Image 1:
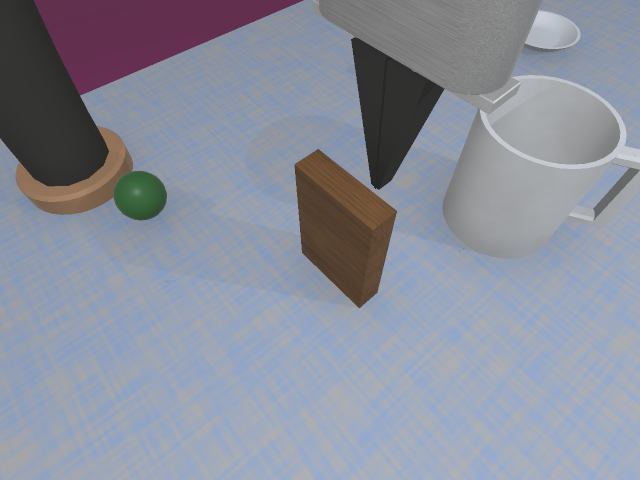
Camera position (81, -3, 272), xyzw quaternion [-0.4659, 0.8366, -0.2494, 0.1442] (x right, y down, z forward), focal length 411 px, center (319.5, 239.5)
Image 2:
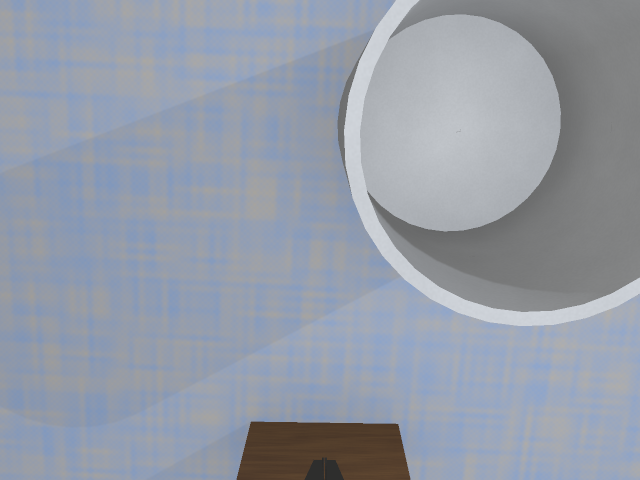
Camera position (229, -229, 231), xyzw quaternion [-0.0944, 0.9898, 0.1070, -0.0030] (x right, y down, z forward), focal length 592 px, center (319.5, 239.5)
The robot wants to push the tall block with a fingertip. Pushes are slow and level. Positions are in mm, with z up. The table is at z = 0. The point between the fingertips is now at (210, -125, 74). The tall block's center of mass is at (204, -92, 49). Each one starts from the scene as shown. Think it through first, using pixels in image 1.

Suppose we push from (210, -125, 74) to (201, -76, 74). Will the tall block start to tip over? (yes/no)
Center of mass: (340, 235)
Path: (381, 183) to (322, 227)
The push is 74 mm up, and the edge of the base is 9 mm past the center of mass.
Tipping takes table friction over about 0.1, and most tables have more.
Answer: yes

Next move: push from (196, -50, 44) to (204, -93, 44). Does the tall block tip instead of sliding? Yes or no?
Center of mass: (340, 235)
Path: (292, 278) to (342, 239)
The push is 44 mm up, and the edge of the base is 9 mm past the center of mass.
Tipping takes table friction over about 0.2, and most tables have more.
Answer: Yes
